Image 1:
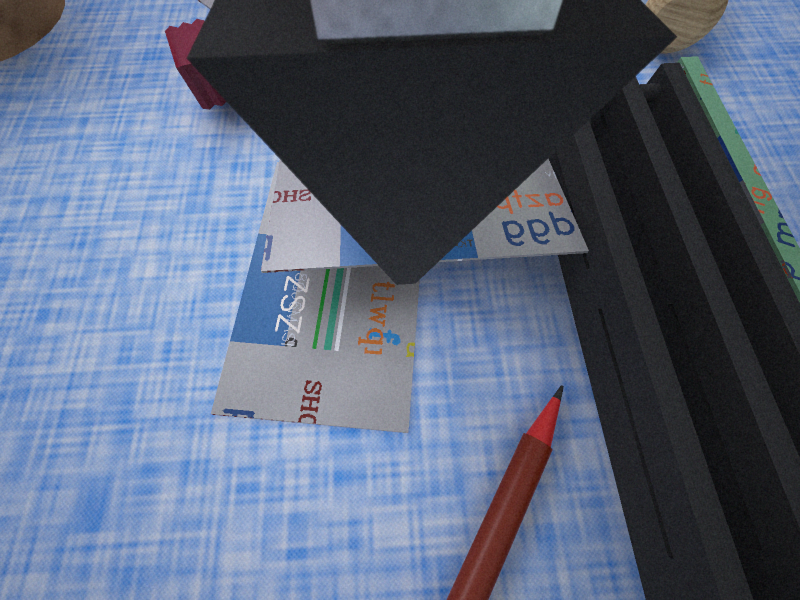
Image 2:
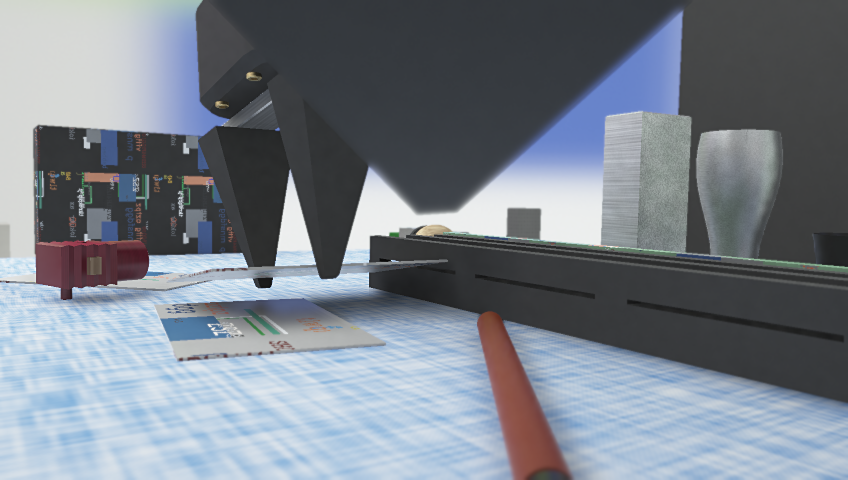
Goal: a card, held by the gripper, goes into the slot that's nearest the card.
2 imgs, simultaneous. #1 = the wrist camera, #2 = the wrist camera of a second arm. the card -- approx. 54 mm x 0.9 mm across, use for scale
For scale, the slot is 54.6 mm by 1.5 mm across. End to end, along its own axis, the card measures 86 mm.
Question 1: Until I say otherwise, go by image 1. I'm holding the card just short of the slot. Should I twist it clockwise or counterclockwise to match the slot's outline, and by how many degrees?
Clockwise, 10 degrees.

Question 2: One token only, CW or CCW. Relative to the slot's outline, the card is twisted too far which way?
CCW

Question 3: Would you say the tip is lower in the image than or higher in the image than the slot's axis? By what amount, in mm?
higher, 1.7 mm

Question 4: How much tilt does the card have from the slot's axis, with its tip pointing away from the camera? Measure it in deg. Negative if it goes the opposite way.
0

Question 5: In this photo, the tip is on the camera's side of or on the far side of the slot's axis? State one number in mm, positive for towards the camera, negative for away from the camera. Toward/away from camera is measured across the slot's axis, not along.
-1.9

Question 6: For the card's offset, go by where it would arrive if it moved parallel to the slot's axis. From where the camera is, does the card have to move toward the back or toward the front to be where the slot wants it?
front

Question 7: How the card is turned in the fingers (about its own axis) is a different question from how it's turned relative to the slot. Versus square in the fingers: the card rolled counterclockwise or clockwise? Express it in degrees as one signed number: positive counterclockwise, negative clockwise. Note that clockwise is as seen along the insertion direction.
0

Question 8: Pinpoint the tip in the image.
(557, 181)

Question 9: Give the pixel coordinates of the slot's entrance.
(564, 186)

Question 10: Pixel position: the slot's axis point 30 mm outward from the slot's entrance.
(466, 192)

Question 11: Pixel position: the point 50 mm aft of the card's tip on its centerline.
(394, 190)

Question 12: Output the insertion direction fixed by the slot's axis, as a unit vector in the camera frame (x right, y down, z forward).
[1.00, -0.06, 0.03]

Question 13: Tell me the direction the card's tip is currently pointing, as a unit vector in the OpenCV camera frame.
[1.00, -0.06, 0.03]

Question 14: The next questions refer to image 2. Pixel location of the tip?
(407, 266)

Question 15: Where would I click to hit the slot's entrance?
(414, 265)

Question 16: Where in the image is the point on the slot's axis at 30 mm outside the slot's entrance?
(346, 268)

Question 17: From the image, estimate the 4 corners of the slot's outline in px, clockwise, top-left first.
(380, 258), (454, 270), (454, 274), (380, 261)

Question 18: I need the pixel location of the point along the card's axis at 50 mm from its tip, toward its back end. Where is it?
(289, 271)

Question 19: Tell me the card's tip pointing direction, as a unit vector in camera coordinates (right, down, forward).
[0.83, -0.02, 0.56]

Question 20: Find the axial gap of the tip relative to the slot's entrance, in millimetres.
1.4 mm

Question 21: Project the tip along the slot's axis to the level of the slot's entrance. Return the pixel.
(410, 266)

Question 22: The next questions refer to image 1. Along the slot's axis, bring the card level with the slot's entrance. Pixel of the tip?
(562, 180)

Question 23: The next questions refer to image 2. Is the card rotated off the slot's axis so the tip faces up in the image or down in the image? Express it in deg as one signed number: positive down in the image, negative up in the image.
0
